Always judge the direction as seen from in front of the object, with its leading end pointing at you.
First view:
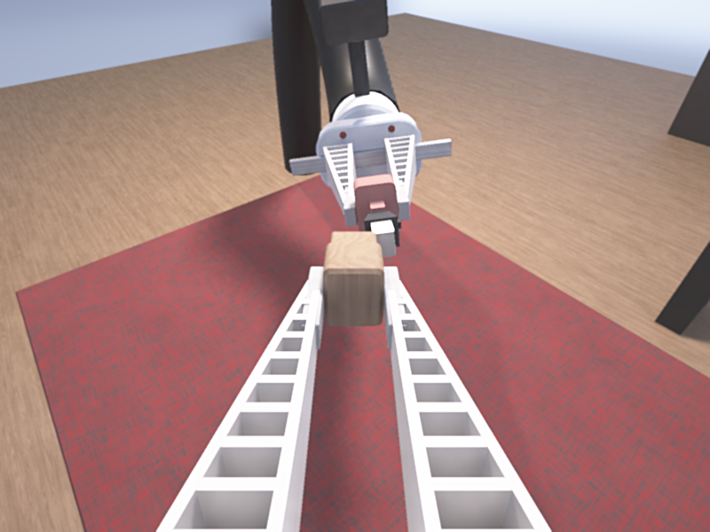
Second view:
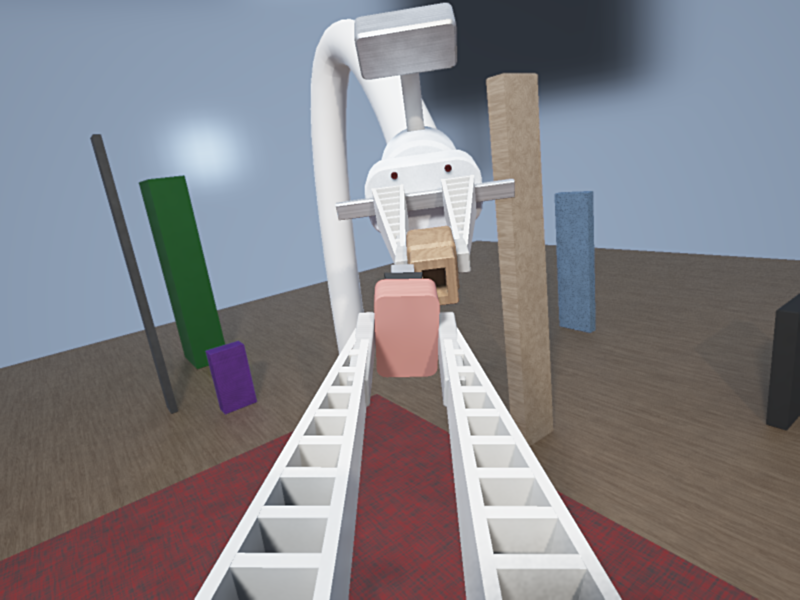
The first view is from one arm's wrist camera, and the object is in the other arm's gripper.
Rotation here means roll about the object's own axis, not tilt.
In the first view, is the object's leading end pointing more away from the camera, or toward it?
Toward
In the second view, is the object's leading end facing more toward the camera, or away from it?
Away
